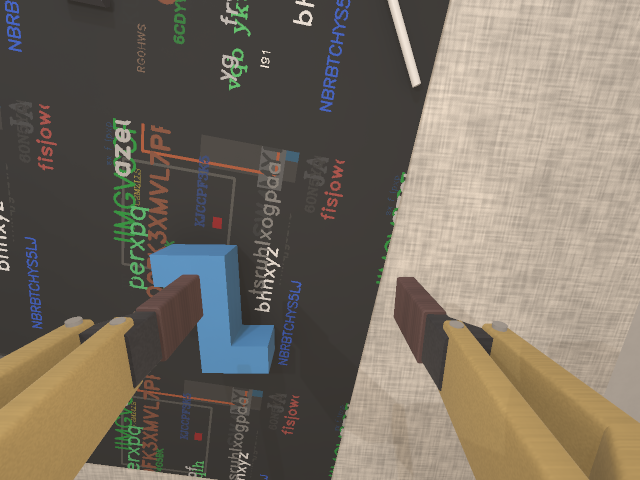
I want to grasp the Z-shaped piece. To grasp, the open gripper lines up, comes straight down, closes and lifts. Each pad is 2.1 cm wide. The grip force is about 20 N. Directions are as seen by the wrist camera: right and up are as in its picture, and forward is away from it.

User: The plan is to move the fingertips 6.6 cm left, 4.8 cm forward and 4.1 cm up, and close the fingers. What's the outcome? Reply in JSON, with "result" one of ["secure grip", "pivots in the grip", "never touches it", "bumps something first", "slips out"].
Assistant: {"result": "never touches it"}

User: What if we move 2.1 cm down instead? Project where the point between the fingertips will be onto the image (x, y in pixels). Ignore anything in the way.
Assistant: [298, 337]

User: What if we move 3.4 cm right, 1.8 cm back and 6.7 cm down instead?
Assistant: [367, 449]

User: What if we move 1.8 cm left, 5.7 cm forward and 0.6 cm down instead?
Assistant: [280, 288]

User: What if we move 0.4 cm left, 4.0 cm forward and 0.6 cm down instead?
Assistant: [297, 292]

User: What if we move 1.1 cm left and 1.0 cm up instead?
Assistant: [277, 279]

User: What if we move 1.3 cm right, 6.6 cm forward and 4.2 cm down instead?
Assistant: [322, 332]

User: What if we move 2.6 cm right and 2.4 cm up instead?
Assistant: [346, 252]

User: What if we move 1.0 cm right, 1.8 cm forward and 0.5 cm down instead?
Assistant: [317, 298]
